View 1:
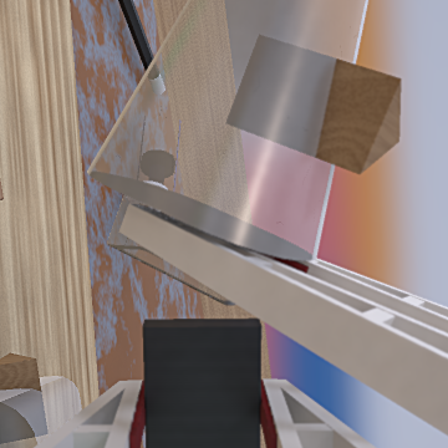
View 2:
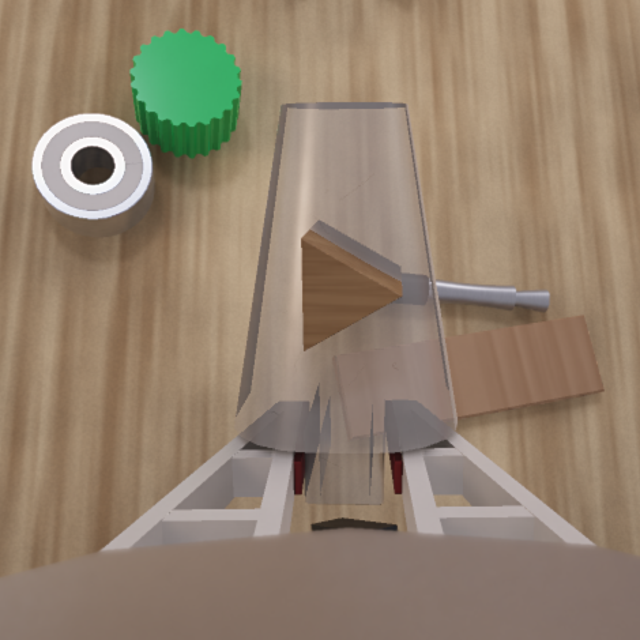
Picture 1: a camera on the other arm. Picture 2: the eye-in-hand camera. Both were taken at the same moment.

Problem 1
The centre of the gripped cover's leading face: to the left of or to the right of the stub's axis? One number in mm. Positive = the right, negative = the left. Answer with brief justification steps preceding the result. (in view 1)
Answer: Leading end at (180, 273), stub at (202, 322)
Gap along the axis ≈ 8.8 mm
Pushed straight on, it lands at (181, 319)
Its miss has a component of 20.8 px to the left
Scale that way ≈ 5.33 px/mm
Offset = 20.8 / 5.33 = 3.9 mm
Answer: -3.9

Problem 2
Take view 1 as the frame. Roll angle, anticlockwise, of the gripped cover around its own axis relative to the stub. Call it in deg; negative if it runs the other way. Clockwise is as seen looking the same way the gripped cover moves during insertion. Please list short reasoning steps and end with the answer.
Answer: Across its leading end, its midline runs from (123, 244) to (242, 305)
Matched to the stub, that would run from (110, 247) to (249, 299)
So it's rolled about 30° clockwise
Answer: -30

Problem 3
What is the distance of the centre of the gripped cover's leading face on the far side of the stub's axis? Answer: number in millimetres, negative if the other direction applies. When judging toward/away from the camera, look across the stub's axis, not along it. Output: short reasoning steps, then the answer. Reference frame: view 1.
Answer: View 1: leading end at (180, 273), stub at (202, 322)
View 2: leading end at (348, 469), stub at (351, 524)
Let g be the gap along the axis, d the offset away from view 1's camera, and s the offset to the right in view 1
s ≈ -3.9 mm
In view 1 it looks 9.2 mm out along the axis: 0.97 g + 0.24 d = 9.2
In view 2 it looks 0.9 mm across the axis (right is positive): 0.91 d + 0.42 s = 0.9
Solving: g = 8.8 mm, d = 2.8 mm
Answer: 2.8

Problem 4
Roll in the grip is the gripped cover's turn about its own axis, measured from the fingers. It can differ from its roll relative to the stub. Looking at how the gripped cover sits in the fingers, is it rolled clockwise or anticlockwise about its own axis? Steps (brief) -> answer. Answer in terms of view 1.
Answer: Across its leading end, its midline runs from (123, 244) to (242, 305)
Square in the fingers, that would run from (121, 244) to (244, 305)
So it's rolled about 4° clockwise
Answer: Clockwise

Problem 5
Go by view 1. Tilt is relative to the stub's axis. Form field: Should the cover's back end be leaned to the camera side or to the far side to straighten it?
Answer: The back end should be leaned 2° to the far side.

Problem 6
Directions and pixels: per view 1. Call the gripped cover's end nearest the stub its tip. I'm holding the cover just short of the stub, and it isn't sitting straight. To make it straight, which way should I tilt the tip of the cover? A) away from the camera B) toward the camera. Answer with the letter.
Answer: B

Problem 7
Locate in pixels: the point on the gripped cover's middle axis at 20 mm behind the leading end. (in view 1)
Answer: (219, 172)

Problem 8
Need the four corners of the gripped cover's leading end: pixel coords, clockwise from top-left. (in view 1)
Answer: (104, 243), (141, 245), (256, 303), (227, 306)

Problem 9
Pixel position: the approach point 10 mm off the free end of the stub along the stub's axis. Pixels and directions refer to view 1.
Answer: (201, 269)

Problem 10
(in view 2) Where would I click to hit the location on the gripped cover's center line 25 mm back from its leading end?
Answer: (347, 331)

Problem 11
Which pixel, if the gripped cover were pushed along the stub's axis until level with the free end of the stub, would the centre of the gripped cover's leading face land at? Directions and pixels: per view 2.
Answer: (355, 520)

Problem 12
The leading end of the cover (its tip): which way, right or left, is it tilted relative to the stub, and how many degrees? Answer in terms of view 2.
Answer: Left, 7°

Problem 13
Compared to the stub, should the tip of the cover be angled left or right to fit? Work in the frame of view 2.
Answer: Right.
